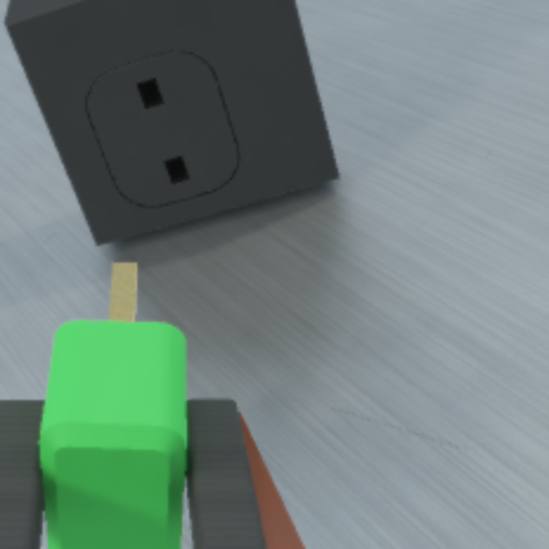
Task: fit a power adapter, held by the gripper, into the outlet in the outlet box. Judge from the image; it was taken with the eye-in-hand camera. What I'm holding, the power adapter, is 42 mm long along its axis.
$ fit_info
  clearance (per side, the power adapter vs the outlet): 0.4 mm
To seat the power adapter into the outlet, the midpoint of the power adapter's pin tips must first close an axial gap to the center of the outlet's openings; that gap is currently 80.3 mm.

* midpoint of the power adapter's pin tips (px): (125, 322)
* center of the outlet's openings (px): (163, 132)
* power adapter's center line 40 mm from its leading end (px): (113, 511)
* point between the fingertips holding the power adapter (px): (116, 427)
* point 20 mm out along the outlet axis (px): (167, 173)
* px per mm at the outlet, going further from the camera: 3.7
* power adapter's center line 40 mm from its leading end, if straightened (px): (127, 495)
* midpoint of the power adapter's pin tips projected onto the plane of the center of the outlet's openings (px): (121, 116)
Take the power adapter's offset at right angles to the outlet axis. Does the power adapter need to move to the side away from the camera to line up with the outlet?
Yes
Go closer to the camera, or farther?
Farther.
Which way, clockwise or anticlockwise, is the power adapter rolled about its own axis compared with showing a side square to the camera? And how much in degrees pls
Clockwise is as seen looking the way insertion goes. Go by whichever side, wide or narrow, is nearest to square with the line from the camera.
anticlockwise, 2.7 deg
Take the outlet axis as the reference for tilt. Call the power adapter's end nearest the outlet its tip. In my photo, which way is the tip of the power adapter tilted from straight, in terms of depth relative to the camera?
Toward the camera
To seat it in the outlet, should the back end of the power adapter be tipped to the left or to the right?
right
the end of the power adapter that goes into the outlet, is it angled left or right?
right
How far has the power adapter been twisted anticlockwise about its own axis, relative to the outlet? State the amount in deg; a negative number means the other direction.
-18.3
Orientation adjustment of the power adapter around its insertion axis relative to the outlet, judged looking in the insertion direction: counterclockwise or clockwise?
counterclockwise
